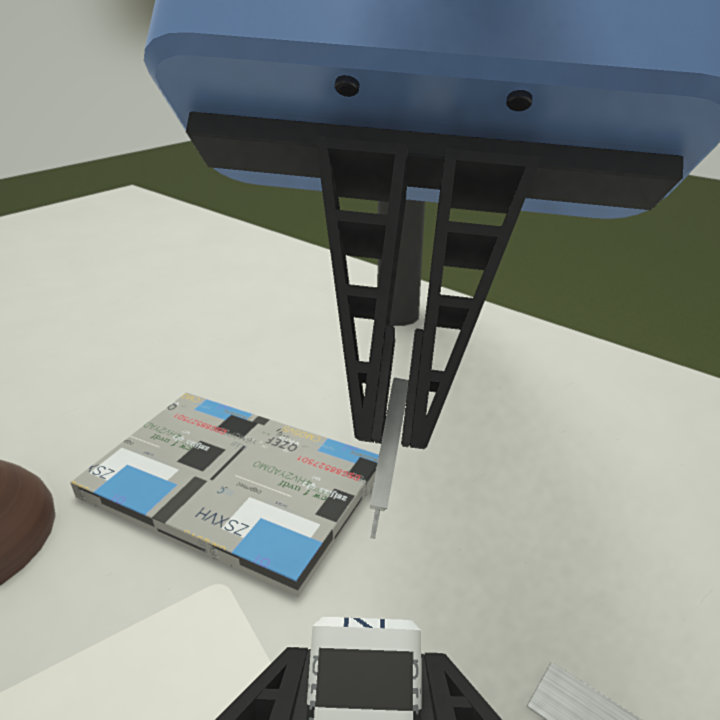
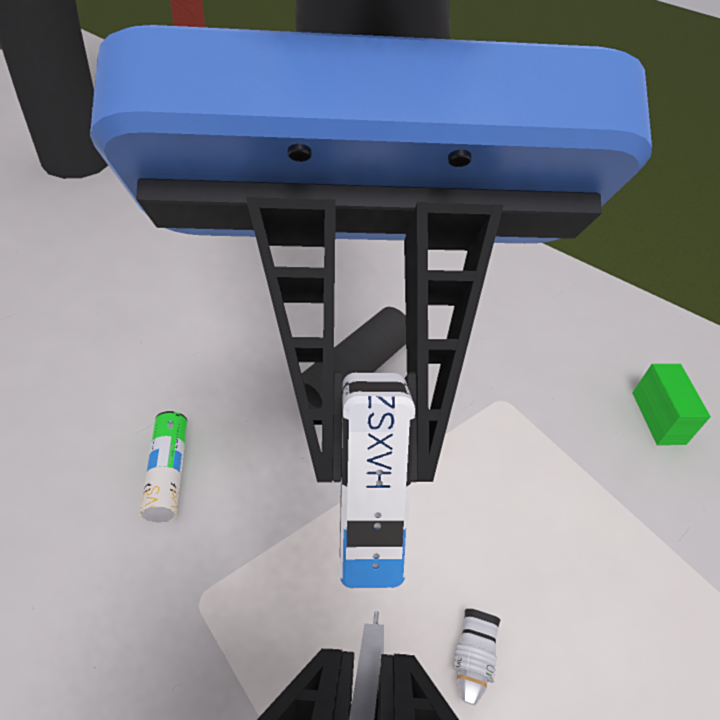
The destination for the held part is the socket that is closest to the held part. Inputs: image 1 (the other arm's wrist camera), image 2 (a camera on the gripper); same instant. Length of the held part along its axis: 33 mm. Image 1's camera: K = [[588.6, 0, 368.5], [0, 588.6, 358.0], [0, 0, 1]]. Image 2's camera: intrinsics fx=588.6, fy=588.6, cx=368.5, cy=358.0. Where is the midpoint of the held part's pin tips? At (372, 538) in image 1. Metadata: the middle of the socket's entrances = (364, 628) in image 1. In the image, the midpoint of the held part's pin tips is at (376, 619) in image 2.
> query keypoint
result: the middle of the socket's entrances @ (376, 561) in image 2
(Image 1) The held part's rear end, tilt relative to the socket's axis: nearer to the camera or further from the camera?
Nearer
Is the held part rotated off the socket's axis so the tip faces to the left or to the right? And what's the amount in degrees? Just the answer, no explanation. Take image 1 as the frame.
9° left
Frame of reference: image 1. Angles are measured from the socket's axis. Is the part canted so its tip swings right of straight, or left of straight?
Left
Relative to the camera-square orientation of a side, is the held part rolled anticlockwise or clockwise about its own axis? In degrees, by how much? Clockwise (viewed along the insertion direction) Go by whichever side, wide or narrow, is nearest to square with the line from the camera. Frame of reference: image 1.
1° anticlockwise
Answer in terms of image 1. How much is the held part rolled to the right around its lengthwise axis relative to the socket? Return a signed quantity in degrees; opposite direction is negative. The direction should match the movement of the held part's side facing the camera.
+2
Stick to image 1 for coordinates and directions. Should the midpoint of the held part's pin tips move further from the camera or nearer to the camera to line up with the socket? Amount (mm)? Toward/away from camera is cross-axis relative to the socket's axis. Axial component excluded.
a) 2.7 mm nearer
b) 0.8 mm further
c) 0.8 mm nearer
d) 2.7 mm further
c
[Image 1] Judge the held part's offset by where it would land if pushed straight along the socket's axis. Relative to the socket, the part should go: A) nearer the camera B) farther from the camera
A
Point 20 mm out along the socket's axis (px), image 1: (368, 520)
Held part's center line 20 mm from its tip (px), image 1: (389, 441)
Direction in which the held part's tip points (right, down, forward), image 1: [-0.19, 0.93, -0.32]
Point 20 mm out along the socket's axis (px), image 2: (383, 628)
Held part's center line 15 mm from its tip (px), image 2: (369, 672)
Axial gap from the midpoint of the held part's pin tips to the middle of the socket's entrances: 16.6 mm
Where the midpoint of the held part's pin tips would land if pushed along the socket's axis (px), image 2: (371, 564)
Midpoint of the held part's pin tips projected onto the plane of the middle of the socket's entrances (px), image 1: (369, 628)
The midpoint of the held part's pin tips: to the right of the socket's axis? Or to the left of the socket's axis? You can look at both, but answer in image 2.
Left
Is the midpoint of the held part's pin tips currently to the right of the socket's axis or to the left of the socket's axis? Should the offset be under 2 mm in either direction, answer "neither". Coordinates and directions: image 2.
neither
